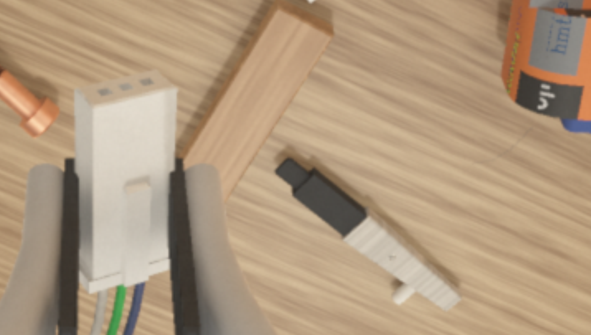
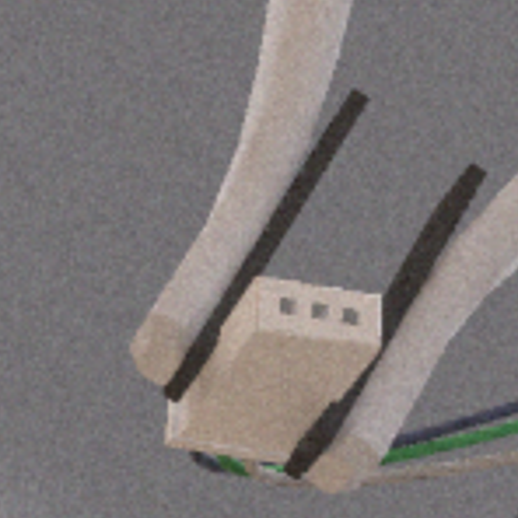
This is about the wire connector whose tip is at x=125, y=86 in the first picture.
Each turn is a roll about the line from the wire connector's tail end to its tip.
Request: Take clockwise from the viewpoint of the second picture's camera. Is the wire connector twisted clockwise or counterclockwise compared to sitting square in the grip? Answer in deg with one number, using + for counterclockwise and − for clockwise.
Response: 26

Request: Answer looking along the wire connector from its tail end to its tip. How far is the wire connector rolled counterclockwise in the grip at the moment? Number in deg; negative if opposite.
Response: -26

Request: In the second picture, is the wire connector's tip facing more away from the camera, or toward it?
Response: Toward
